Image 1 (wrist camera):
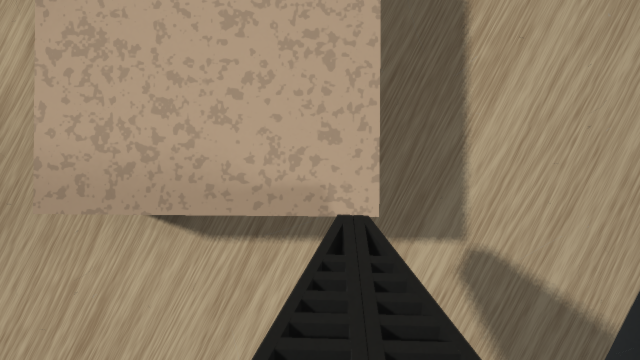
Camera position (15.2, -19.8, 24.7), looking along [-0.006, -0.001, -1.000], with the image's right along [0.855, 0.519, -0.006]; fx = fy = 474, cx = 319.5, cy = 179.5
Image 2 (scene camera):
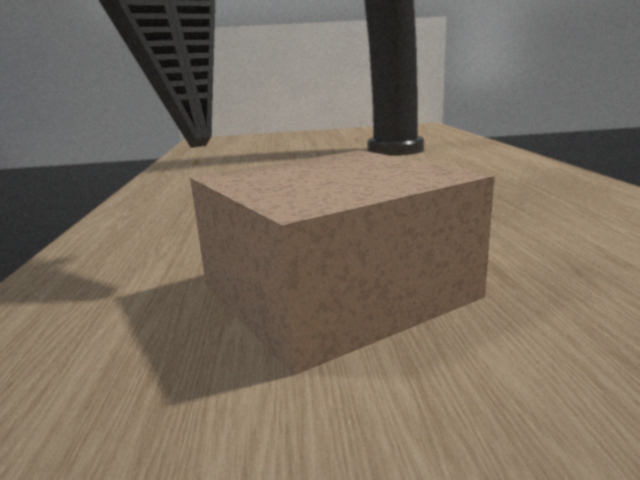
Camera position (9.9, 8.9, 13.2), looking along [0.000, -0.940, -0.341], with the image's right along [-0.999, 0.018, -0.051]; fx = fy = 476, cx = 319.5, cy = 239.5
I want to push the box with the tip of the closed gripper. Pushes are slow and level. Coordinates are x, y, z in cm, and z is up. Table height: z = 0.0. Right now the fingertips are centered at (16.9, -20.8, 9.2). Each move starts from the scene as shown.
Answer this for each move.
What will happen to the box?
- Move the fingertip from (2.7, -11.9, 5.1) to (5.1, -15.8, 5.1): It slides, and turns counterclockwise by about 5° (seen from above).
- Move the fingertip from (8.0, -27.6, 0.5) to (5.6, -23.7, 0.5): It slides, and turns clockwise by about 15° (seen from above).
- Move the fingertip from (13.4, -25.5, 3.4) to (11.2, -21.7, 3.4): It slides along with almost no turn.
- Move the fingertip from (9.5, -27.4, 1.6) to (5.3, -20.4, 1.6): It slides, and turns clockwise by about 30° (seen from above).
